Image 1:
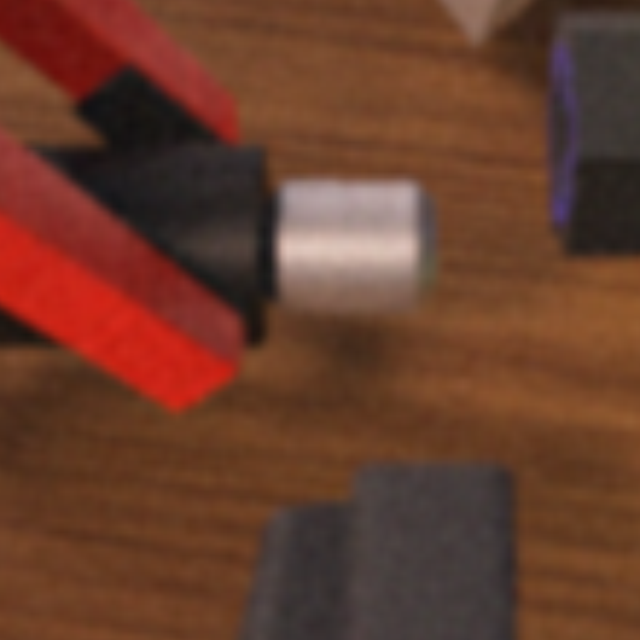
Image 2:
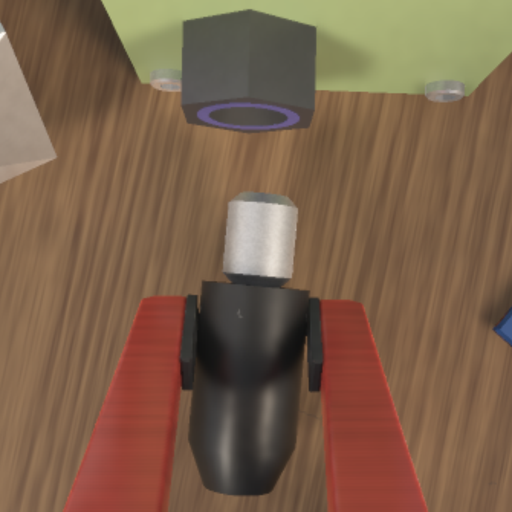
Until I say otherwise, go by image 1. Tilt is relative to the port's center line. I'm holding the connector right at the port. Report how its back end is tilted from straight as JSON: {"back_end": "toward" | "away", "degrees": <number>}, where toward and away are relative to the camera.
{"back_end": "away", "degrees": 5}
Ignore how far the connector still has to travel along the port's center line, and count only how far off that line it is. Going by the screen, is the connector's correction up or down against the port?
The correction is up on the screen.
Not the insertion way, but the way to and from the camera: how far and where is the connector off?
4.5 mm too far from the camera
